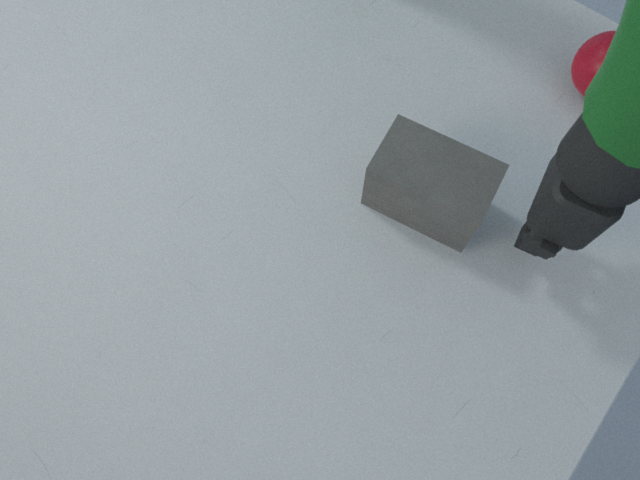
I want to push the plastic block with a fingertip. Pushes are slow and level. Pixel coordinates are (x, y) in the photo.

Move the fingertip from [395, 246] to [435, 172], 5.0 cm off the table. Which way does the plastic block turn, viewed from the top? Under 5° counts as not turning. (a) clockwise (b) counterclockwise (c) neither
c
